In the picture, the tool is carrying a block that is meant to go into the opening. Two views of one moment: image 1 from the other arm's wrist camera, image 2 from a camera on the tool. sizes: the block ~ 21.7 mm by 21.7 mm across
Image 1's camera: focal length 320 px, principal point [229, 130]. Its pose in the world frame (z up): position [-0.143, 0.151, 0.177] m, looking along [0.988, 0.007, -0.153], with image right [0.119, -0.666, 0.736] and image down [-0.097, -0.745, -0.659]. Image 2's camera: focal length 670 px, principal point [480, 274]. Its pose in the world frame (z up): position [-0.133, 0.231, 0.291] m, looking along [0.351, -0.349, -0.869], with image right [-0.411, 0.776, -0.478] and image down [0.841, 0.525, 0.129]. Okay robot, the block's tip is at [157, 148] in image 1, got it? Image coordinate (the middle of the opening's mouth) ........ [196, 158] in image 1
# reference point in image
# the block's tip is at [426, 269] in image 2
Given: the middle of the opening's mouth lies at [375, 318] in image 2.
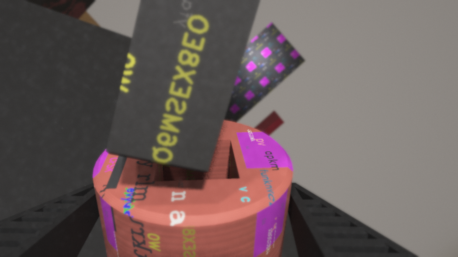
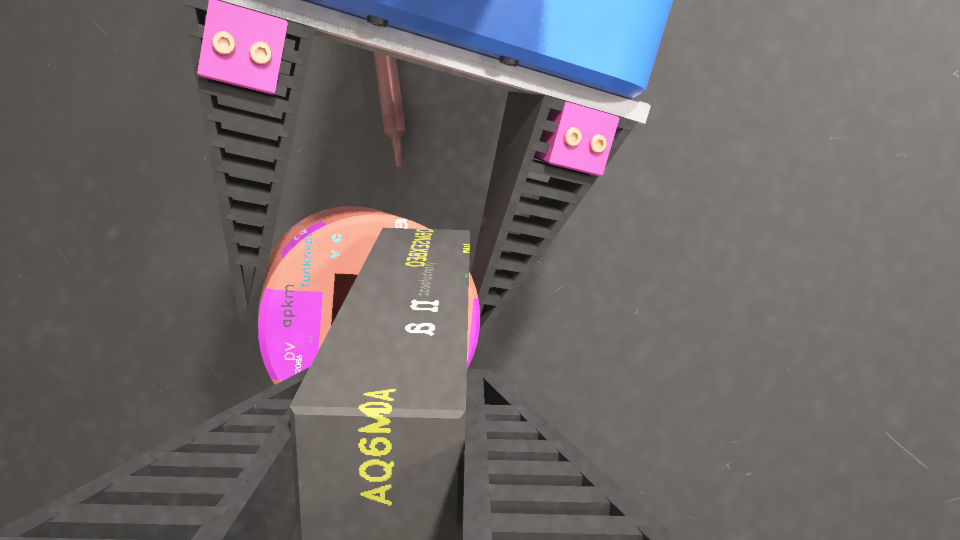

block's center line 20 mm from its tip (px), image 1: [178, 68]
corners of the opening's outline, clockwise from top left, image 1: [160, 141], [230, 139], [239, 178], [153, 181]
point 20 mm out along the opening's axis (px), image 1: [195, 96]
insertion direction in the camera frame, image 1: [-0.03, 0.90, 0.43]
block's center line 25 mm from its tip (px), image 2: [418, 304]
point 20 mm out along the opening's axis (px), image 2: [389, 335]
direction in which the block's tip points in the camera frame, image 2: [-0.01, -0.31, 0.95]
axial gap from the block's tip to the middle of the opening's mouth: 12.3 mm
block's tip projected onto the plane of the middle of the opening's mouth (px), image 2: [415, 263]
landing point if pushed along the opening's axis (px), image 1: [160, 189]
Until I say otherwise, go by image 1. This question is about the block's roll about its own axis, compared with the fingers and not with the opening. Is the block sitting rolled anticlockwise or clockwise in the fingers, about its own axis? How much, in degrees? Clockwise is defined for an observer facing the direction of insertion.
0.0°
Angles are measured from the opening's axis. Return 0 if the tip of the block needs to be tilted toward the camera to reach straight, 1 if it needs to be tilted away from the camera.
1
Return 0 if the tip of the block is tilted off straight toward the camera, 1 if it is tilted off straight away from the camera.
0
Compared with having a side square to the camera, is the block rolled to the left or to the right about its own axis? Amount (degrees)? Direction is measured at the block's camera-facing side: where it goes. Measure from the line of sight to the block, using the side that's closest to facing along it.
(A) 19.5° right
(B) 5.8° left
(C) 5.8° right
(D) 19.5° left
C
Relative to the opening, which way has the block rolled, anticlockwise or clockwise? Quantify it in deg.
5.6° anticlockwise
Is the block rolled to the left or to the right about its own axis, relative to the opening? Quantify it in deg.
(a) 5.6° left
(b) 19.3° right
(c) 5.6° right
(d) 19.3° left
c
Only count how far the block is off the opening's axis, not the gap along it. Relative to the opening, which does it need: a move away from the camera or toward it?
away
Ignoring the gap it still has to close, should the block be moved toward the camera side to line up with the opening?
No
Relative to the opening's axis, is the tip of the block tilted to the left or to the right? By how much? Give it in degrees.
17.1° left
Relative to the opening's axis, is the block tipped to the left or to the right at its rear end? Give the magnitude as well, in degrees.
17.1° right
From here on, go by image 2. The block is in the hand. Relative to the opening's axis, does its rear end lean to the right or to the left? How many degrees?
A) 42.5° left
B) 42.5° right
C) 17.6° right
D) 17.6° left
D
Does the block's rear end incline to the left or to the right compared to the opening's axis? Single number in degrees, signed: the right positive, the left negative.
-17.6
